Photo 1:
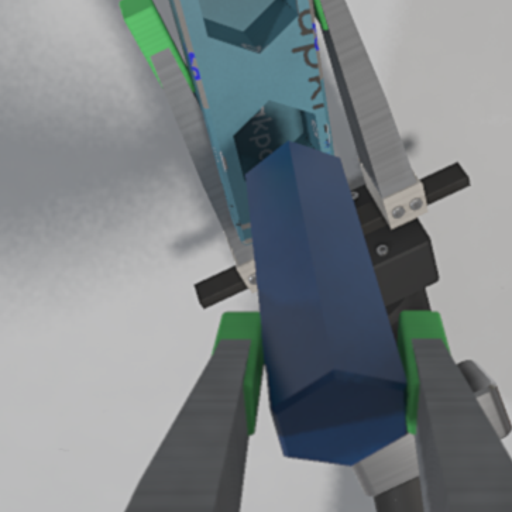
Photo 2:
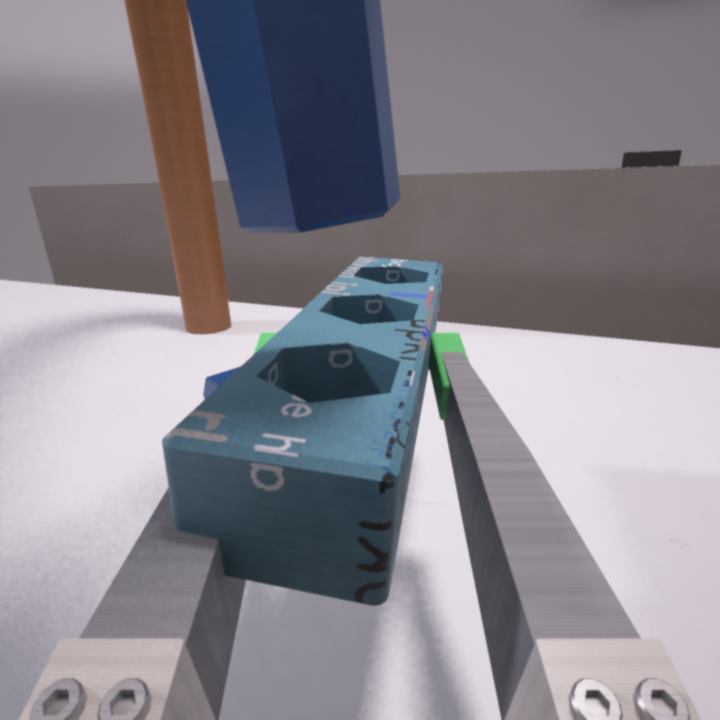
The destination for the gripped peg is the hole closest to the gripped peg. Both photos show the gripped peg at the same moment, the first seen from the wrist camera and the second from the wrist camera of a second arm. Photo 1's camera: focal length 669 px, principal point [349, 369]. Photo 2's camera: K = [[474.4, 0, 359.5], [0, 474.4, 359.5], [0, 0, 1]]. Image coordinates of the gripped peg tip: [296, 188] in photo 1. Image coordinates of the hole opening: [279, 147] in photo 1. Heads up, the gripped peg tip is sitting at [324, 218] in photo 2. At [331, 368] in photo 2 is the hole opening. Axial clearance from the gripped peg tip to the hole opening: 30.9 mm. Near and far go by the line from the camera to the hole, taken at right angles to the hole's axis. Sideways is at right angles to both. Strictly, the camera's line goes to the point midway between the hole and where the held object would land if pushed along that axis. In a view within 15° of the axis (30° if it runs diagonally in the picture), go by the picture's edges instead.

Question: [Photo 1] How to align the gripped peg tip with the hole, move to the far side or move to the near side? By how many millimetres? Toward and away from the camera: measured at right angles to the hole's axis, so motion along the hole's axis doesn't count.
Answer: far side, 1.9 mm

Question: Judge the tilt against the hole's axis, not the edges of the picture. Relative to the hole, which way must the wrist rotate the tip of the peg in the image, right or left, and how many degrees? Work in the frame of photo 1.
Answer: Left, 10.2 degrees

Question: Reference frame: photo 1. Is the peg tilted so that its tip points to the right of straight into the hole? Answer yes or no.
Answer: yes
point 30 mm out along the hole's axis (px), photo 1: [303, 188]
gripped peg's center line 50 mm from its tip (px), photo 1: [318, 295]
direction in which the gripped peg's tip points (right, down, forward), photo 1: [-0.16, -0.72, 0.68]
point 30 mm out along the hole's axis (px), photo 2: [333, 224]
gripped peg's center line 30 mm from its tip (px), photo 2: [293, 34]
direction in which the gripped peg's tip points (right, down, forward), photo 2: [0.14, 0.90, 0.40]
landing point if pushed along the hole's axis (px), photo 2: [323, 364]
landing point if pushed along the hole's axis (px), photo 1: [272, 146]

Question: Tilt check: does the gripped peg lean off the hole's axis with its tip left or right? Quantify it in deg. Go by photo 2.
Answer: right, 10.2°

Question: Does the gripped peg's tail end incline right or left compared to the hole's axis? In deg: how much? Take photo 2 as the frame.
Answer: left, 10.2°
